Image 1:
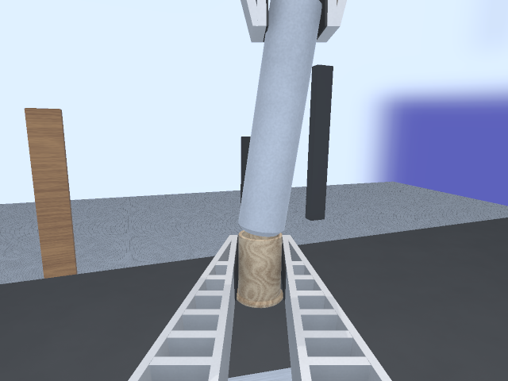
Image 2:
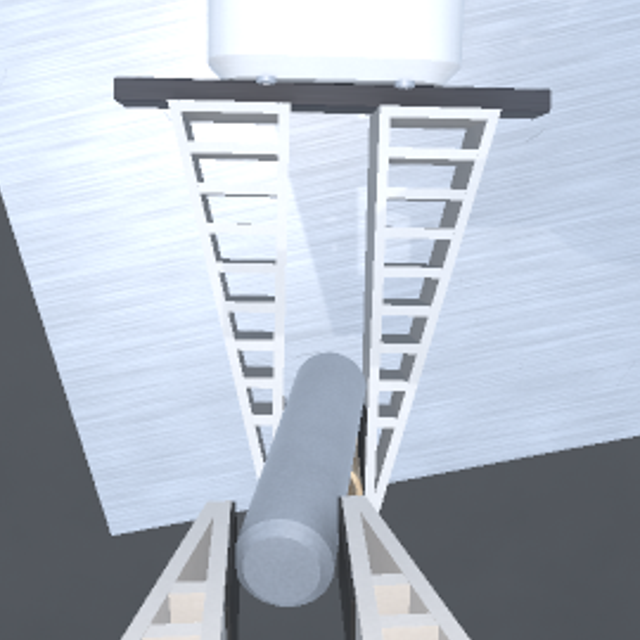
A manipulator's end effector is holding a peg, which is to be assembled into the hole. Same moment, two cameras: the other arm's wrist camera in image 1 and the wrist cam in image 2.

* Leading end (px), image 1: (260, 230)
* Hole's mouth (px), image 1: (260, 234)
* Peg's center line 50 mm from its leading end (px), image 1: (283, 86)
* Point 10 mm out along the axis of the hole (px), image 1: (260, 213)
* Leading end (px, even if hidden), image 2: (331, 382)
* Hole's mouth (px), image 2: (322, 494)
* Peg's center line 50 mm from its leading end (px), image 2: (303, 486)
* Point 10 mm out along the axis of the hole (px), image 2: (323, 515)
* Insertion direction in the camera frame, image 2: [0.00, -0.38, 0.92]
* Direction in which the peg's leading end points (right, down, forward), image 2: [0.13, -0.36, 0.92]
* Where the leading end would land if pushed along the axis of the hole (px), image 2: (329, 361)
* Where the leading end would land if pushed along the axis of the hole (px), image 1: (259, 264)
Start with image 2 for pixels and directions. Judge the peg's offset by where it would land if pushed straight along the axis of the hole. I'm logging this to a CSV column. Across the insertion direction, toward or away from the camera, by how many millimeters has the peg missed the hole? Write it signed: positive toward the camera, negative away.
37.7
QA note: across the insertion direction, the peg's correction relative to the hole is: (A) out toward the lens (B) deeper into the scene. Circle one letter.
B
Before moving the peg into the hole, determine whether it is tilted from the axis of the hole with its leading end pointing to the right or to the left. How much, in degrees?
Right, 7 deg
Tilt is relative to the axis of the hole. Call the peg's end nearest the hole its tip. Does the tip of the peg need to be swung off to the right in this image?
No.
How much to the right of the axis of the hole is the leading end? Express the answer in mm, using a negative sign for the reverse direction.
3.4
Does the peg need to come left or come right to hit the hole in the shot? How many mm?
Left, 3.4 mm
